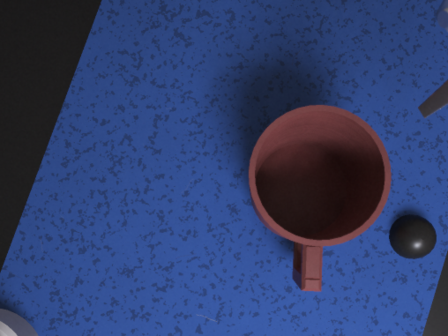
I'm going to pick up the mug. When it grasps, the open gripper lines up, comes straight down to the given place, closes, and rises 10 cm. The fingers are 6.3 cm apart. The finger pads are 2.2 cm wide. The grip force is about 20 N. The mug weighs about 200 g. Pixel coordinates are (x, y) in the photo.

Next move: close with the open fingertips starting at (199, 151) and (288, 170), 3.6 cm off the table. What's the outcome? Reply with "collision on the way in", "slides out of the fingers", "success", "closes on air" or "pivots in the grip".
success
